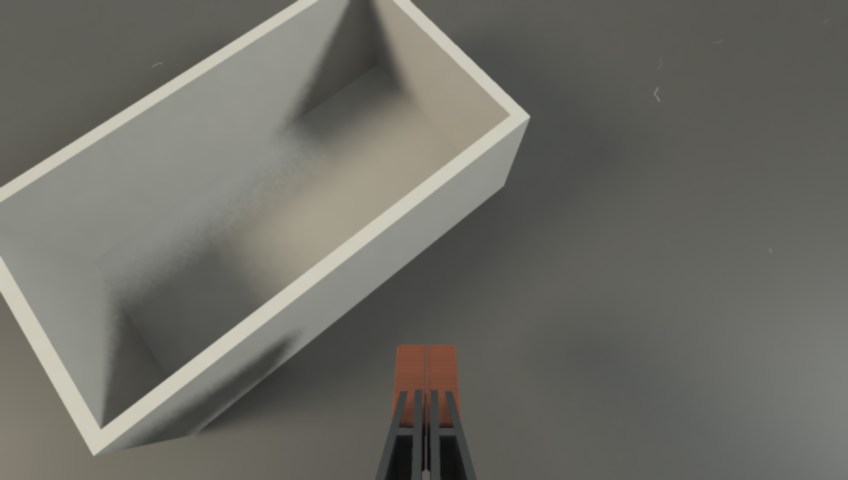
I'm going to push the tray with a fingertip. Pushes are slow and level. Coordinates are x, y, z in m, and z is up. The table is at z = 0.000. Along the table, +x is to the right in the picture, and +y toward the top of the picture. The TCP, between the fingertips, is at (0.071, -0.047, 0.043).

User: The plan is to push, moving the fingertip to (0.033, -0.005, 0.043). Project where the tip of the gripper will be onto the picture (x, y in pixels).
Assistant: (290, 213)

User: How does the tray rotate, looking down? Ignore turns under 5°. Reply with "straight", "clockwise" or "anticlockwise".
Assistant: straight

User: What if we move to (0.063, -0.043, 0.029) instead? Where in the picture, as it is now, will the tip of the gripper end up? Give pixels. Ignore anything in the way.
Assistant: (397, 352)

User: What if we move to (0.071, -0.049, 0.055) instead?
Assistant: (426, 374)
